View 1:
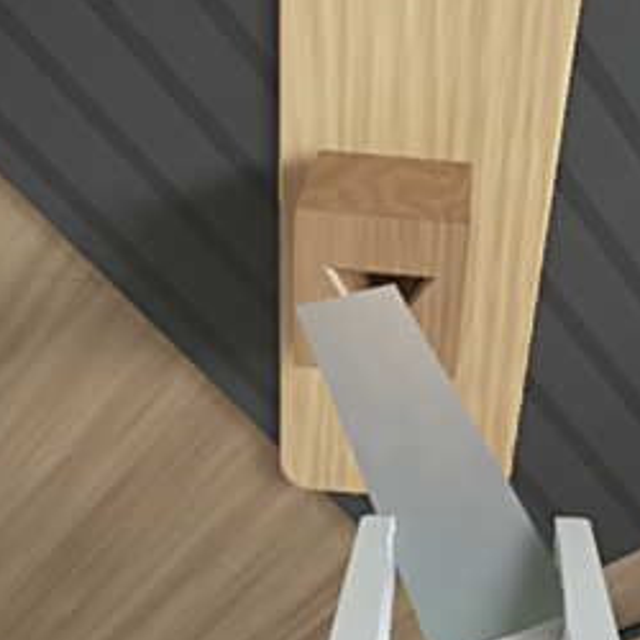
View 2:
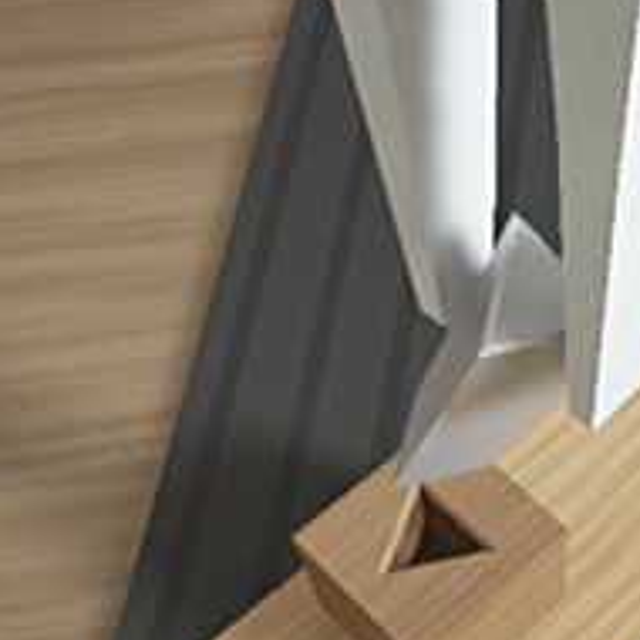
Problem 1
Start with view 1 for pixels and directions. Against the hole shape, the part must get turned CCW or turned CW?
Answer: CW
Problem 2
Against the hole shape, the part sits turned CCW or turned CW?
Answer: CCW
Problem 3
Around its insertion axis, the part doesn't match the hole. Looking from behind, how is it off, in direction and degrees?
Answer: Counter-clockwise by 5°
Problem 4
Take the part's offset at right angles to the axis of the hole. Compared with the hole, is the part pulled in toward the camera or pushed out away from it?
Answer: Pulled in
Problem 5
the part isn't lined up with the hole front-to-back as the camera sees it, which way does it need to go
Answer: back, away from the camera
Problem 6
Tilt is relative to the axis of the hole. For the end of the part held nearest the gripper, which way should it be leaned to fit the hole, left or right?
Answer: left
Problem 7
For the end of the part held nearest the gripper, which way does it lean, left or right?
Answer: right
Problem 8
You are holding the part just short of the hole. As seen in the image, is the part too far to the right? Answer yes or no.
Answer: No
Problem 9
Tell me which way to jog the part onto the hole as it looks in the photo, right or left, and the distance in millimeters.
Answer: Right, 5.0 millimeters
